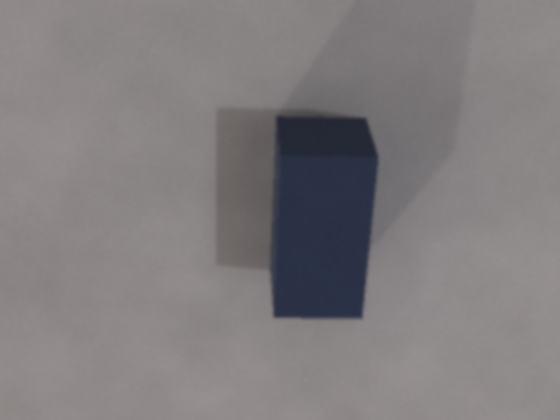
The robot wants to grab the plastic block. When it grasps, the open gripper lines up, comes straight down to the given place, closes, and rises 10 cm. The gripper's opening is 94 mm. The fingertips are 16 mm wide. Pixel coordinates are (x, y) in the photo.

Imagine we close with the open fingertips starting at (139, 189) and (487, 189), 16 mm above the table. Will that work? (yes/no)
yes
